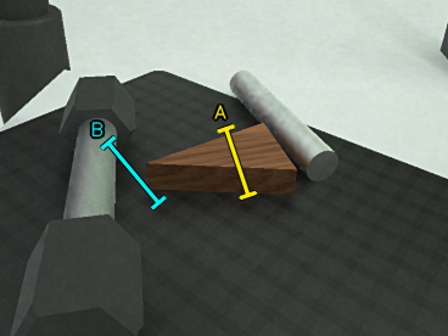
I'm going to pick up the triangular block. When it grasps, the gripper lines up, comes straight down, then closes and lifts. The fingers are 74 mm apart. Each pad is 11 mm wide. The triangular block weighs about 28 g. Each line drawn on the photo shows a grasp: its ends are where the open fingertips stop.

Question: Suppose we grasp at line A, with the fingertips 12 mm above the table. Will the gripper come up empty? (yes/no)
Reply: no
